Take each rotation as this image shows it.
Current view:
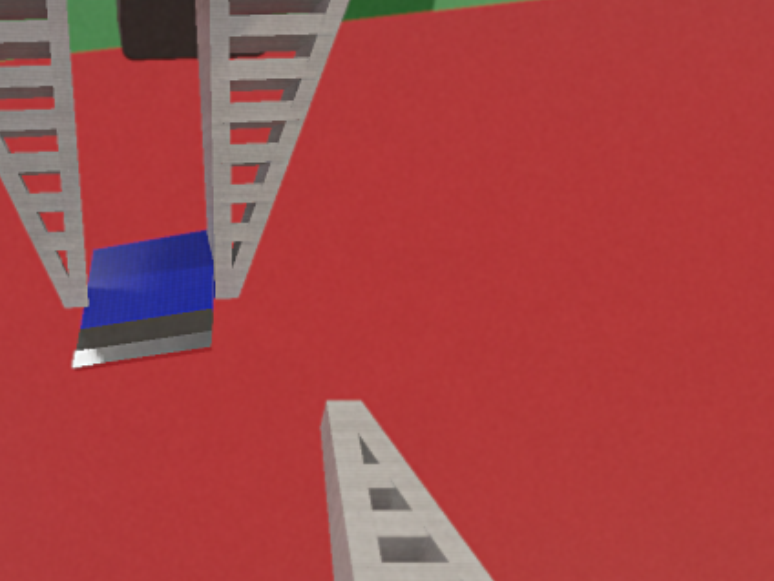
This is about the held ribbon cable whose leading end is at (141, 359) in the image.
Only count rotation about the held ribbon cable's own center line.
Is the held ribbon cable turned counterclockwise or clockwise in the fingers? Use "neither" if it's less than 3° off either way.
Counterclockwise
